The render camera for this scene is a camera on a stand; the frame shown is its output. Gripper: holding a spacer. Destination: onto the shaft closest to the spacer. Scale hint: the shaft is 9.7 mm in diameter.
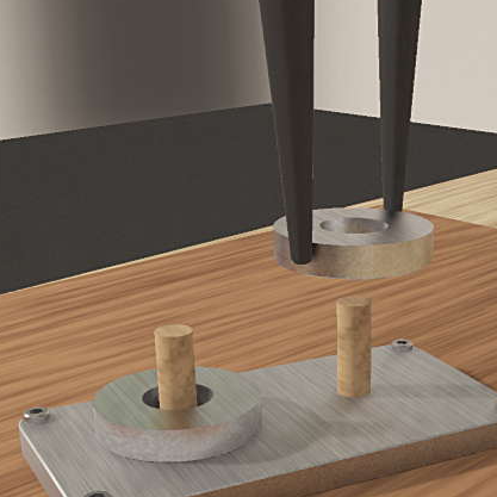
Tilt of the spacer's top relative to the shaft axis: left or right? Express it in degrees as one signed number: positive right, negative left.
0
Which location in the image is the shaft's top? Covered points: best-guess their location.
x=354, y=301
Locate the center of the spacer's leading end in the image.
x=353, y=257
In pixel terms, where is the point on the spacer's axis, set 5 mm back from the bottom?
x=353, y=239
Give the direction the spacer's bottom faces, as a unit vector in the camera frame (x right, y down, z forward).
[-0.01, 0.93, 0.38]
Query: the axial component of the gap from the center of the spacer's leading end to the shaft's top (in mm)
13
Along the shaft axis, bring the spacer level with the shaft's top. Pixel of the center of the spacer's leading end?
x=353, y=301
